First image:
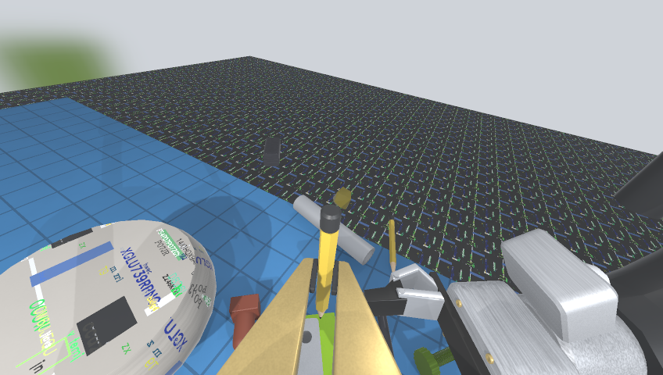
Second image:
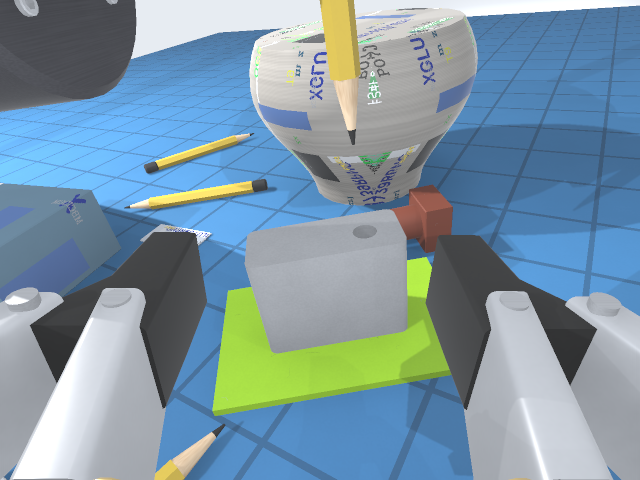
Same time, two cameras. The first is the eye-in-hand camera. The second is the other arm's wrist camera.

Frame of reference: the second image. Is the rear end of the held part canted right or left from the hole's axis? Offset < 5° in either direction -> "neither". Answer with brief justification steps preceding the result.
Leading end at [353, 144]
30 mm back along its center line: [339, 27]
If it were straight, that would be at [342, 27]
The difference has a component of 2.9 px left
At about 4.12 px/mm, that's 2.9 / 4.12 = 0.7 mm
Its rear end leans asin(0.7 / 30) = 1° that way, so its leading end points right
So: neither
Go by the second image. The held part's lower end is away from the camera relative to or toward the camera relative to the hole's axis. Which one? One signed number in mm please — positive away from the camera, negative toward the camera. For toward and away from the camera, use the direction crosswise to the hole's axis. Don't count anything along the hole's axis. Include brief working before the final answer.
The second image: leading end at [353, 144], hole at [364, 231]
The first image: leading end at [320, 318], hole at [306, 336]
Let g be the gap along the axis, d the offset away from the second image's camera, and s the offset to the right in the second image
s ≈ -1.2 mm
In the second image it looks 25.0 mm out along the axis: 0.83 g + 0.56 d = 25.0
In the first image it looks 8.2 mm across the axis (right is positive): -1.0 d - 0.01 s = 8.2
Solving: g = 35.6 mm, d = -8.2 mm
So: -8.2
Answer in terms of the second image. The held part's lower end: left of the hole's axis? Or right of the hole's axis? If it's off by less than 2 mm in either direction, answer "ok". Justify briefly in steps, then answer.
Leading end at [353, 144], hole at [364, 231]
Gap along the axis ≈ 35.6 mm
Pushed straight in, it lands at [362, 245]
Its miss has a component of 3.4 px left
Scale that way ≈ 2.92 px/mm
Offset = 3.4 / 2.92 = 1.2 mm
So: ok
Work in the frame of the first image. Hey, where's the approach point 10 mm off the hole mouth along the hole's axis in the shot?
[306, 331]
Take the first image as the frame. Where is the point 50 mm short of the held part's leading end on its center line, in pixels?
[324, 278]
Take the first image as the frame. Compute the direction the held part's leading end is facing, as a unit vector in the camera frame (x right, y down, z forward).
[-0.07, 0.77, 0.64]
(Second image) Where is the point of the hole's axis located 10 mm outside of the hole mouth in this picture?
[362, 207]
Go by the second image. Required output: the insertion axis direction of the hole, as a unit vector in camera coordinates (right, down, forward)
[0.13, 0.81, 0.58]
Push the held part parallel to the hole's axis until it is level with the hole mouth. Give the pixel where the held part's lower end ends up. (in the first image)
[317, 339]
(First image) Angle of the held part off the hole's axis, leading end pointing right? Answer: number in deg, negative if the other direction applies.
1
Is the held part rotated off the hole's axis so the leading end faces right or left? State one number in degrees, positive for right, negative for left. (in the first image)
1
